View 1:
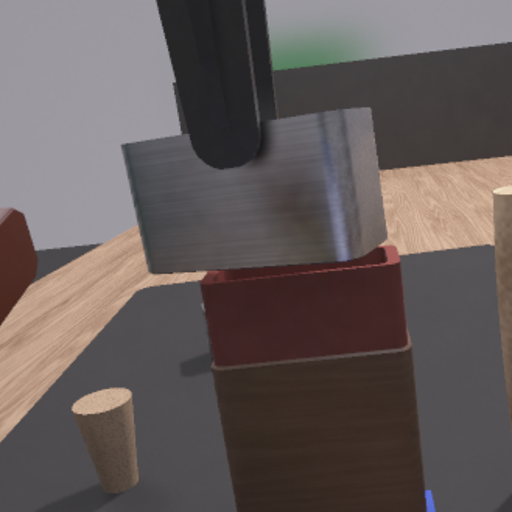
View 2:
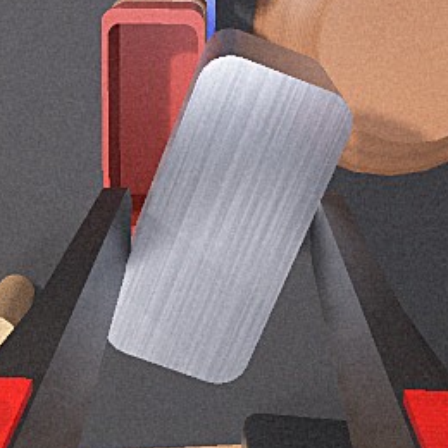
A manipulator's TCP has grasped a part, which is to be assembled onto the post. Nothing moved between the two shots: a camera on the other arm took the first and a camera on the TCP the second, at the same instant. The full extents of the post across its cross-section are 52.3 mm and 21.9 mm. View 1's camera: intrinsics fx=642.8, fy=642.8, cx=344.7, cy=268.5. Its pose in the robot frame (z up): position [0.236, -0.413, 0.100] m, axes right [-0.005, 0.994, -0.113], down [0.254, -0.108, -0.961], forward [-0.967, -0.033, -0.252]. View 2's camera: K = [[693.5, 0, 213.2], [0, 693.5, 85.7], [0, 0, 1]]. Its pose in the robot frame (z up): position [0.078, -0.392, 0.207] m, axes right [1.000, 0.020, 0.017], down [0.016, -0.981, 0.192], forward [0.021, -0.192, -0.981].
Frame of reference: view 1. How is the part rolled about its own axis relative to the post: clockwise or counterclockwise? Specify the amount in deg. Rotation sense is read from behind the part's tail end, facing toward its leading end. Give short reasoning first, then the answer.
Across its leading end, its midline runs from (171,262) to (377,247)
Matched to the post, that would run from (154,271) to (382,239)
So it's rolled about 20° clockwise
=> Clockwise, 20 degrees

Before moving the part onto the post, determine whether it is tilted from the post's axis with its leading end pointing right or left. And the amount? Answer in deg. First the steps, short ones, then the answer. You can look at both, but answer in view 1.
Leading end at (267,255)
20 mm back along its center line: (253,173)
If it were straight, that would be at (255,173)
The difference has a component of 2.4 px left
At about 4.25 px/mm, that's 2.4 / 4.25 = 0.6 mm
Its tail end leans asin(0.6 / 20) = 2° that way, so its leading end points right
=> Right, 2 degrees

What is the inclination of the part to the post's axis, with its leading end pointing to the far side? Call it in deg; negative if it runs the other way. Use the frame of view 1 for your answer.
-2

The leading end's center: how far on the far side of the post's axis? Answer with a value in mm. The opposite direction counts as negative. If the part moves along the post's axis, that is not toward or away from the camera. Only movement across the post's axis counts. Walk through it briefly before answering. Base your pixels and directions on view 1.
View 1: leading end at (267,255), post at (301,263)
View 2: leading end at (224,166), post at (152,128)
Let g be the gap along the axis, d the offset away from view 1's camera, and s the offset to the right in view 1
s ≈ -8.3 mm
In view 1 it looks 3.0 mm out along the axis: 0.97 g + 0.24 d + 0.01 s = 3.0
In view 2 it looks 16.9 mm across the axis (right is positive): -0.93 d - 0.37 s = 16.9
Solving: g = 6.9 mm, d = -14.9 mm
=> -14.9

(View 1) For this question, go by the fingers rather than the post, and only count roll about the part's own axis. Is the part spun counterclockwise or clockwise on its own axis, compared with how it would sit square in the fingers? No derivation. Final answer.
Clockwise
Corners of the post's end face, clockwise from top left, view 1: (214,264), (395,244), (401,263), (196,285)
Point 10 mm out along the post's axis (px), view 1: (296,227)
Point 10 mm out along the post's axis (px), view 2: (149,140)
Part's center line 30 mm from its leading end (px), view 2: (223,226)
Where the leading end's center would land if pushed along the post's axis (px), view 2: (223,157)
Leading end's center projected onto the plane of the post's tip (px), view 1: (271,282)

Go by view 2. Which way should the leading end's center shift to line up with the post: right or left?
Left

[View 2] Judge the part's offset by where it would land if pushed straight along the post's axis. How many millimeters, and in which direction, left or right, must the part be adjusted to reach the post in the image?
16.1 mm, left
